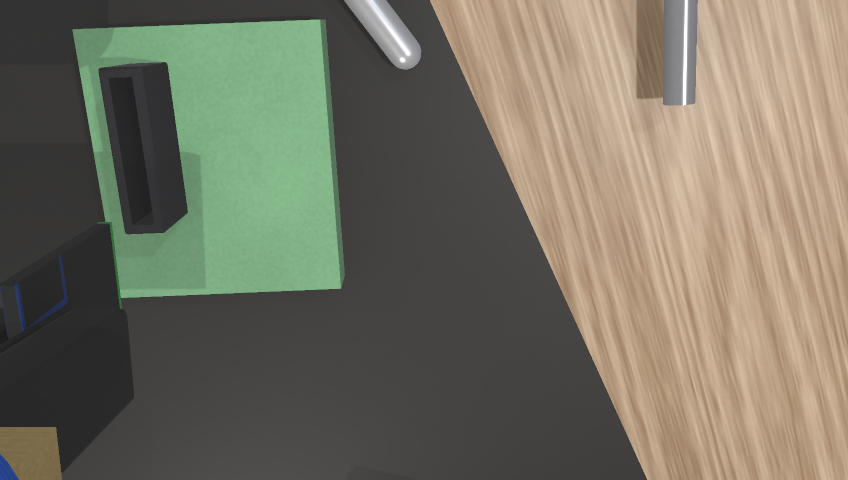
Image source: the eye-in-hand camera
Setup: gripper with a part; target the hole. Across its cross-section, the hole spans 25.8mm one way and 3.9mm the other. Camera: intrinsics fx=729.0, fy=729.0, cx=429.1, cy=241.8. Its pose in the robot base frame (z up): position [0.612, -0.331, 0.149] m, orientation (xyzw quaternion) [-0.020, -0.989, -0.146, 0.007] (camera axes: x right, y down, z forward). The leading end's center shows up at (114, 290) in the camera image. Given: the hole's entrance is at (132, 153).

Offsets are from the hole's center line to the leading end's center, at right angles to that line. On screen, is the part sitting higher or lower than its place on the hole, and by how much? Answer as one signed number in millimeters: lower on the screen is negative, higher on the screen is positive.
-21.5 mm
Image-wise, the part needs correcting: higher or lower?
Higher
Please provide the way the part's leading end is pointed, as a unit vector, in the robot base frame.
[0.03, 0.02, -1.00]
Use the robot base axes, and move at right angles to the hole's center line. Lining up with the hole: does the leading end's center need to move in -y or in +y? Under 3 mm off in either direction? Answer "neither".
-y
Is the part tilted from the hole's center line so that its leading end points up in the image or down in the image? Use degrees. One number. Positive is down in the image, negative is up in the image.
1
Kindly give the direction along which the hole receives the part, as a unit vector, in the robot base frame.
[0.00, 0.00, -1.00]
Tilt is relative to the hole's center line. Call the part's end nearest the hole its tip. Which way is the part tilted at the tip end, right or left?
Left
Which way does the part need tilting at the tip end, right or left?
Right
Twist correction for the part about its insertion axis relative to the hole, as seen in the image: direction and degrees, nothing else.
counterclockwise 2°
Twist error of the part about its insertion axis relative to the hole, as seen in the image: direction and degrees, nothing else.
clockwise 2°
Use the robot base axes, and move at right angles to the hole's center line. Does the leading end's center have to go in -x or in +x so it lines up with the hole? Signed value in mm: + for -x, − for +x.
2.5
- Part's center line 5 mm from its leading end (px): (102, 301)
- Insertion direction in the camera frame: [-0.02, -0.29, 0.96]
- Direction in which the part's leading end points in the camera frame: [-0.05, -0.27, 0.96]
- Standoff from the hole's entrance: 10.3 mm
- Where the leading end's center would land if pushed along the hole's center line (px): (136, 270)
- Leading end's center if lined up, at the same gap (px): (108, 164)
